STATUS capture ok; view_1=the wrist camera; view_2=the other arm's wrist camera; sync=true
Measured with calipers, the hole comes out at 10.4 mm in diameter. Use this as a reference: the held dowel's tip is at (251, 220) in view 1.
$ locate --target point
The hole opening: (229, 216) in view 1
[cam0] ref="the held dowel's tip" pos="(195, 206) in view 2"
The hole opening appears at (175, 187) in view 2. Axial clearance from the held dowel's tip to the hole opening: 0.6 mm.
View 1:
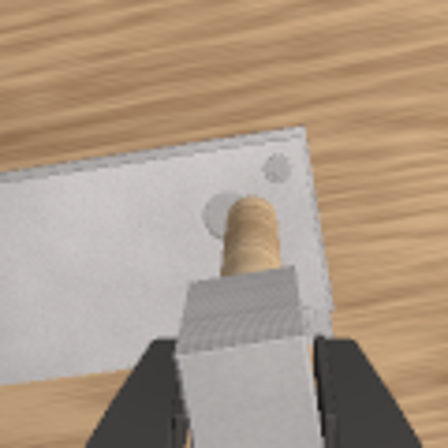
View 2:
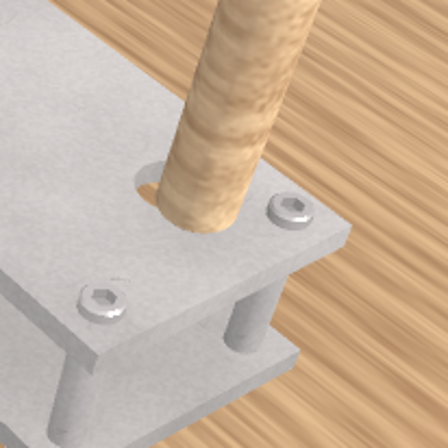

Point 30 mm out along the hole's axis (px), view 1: (209, 251)
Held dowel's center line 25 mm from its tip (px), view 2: (255, 39)
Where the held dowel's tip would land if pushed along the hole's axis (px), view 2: (194, 210)
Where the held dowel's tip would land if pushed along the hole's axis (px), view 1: (252, 219)
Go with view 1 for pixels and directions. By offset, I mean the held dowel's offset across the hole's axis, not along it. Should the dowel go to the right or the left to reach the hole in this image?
The left
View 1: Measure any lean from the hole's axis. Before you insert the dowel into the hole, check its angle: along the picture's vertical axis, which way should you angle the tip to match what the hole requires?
Down
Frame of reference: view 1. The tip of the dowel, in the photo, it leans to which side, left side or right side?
left
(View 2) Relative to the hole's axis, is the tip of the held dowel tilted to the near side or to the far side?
Far side
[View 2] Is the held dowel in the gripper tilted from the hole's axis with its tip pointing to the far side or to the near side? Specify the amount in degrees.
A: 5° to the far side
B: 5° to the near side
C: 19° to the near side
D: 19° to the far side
A
